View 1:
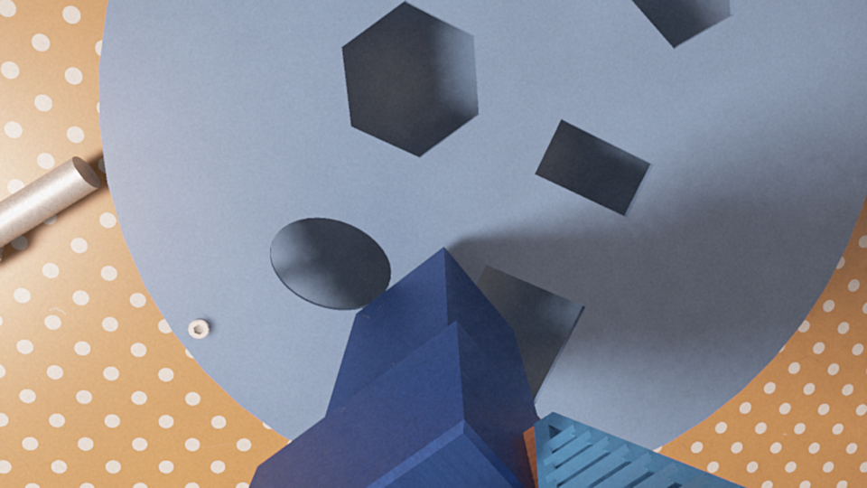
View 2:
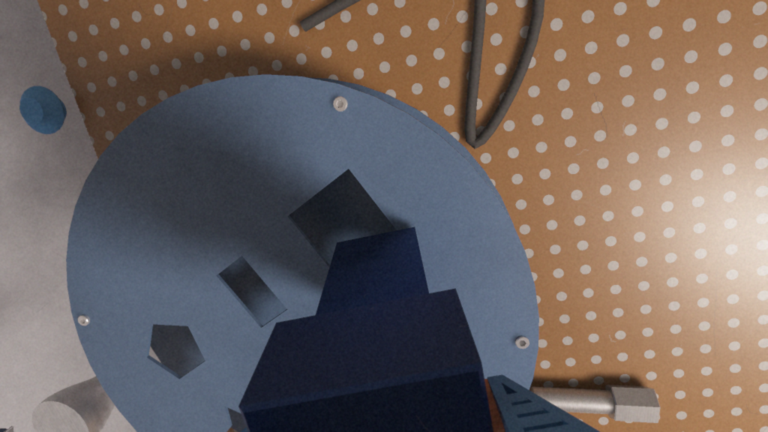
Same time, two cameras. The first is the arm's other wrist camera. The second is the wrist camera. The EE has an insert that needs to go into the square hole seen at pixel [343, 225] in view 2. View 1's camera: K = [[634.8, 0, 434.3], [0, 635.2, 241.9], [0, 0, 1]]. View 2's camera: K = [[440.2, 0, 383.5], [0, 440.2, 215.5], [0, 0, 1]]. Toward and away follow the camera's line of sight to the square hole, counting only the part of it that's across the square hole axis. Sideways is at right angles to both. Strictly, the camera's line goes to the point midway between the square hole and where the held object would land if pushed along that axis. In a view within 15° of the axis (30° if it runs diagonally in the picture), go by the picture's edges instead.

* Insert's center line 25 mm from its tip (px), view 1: (435, 356)
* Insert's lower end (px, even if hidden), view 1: (434, 320)
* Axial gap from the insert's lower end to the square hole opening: 3 mm
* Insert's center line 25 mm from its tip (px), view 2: (383, 294)
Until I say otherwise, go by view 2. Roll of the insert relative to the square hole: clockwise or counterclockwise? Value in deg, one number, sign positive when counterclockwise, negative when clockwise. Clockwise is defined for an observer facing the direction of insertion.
-26
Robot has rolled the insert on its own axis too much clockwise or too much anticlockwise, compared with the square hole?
clockwise
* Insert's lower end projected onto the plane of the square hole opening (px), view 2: (385, 266)
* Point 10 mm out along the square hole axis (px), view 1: (519, 348)
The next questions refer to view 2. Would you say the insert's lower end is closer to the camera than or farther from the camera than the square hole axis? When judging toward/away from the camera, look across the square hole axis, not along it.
Farther
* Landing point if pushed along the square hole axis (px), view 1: (433, 316)
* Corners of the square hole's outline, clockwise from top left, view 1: (485, 264), (585, 306), (535, 404), (436, 366)
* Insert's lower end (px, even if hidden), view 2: (383, 269)
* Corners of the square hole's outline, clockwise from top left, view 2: (287, 216), (348, 168), (400, 234), (337, 278)
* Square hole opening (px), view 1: (511, 336)
